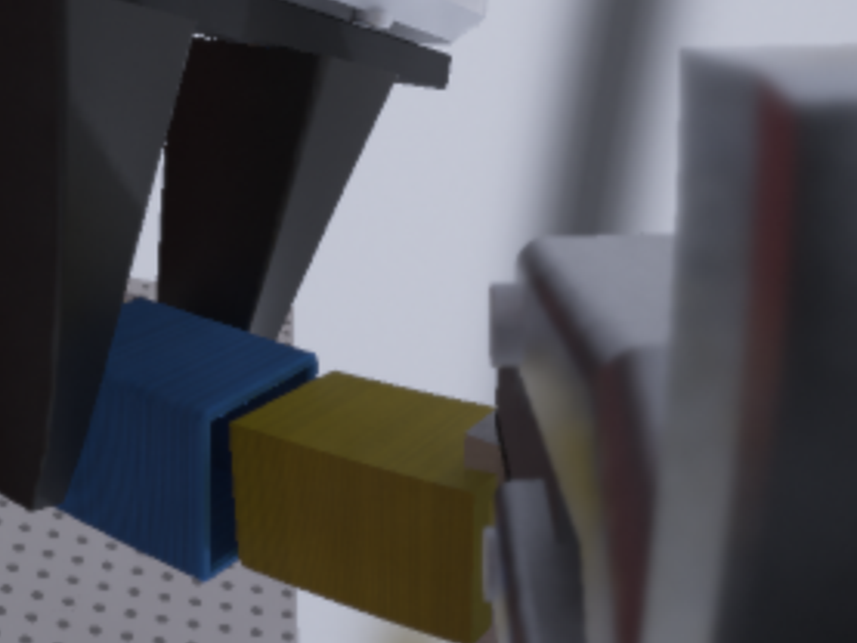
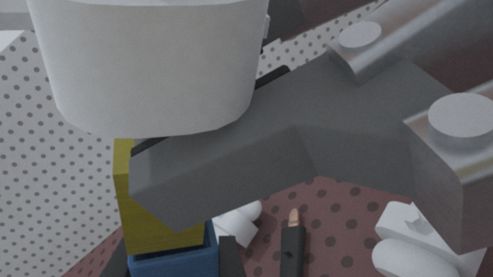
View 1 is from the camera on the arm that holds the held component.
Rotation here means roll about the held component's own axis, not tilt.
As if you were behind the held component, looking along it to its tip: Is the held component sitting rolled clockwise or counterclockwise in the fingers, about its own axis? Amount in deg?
Counterclockwise, 1 degree
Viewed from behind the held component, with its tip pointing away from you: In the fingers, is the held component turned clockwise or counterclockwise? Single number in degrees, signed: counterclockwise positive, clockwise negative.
+1
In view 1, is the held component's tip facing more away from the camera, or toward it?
Away
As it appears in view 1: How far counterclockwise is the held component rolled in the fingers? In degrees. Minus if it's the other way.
+1
